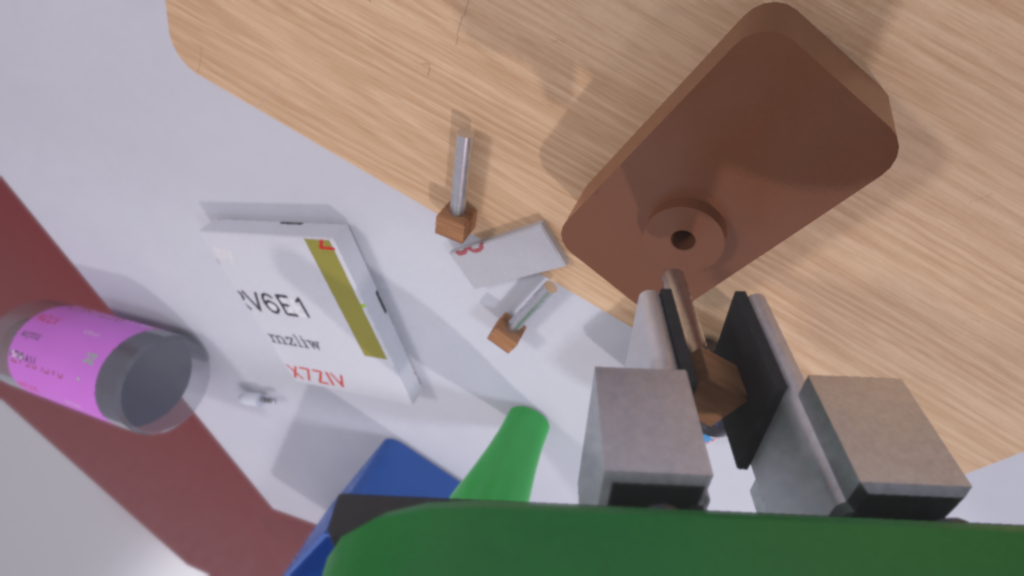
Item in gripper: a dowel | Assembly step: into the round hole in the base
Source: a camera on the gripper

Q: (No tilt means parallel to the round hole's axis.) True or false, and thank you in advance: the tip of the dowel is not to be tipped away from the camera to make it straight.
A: True
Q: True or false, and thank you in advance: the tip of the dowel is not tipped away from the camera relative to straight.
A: False
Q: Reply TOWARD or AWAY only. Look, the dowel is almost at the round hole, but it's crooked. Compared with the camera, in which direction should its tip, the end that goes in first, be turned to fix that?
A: TOWARD
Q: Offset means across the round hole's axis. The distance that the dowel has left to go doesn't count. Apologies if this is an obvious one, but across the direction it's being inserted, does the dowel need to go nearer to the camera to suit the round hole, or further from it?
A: nearer
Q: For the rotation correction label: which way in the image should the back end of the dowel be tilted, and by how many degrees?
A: Left, 20°
